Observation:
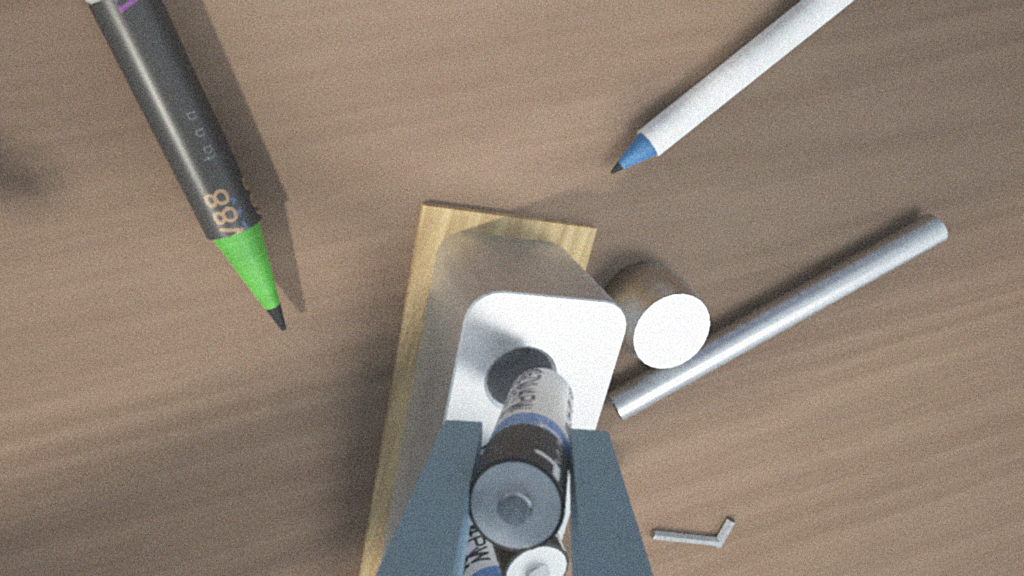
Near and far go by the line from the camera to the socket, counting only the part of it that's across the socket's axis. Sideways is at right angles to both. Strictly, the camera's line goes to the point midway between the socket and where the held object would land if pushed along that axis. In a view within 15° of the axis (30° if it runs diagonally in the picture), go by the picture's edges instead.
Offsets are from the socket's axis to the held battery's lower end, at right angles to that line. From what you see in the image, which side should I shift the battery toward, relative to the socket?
The left
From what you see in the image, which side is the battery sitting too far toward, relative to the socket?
The right
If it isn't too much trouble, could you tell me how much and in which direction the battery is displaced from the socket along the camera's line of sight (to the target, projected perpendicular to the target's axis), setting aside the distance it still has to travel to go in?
1.3 mm toward the camera
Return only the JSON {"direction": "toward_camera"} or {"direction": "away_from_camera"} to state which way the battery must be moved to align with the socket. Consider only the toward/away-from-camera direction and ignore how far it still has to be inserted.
{"direction": "away_from_camera"}
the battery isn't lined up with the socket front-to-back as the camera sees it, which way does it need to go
back, away from the camera
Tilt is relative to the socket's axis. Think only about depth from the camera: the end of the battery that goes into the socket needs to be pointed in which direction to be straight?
Toward the camera
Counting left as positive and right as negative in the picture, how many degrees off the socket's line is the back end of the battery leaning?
12°
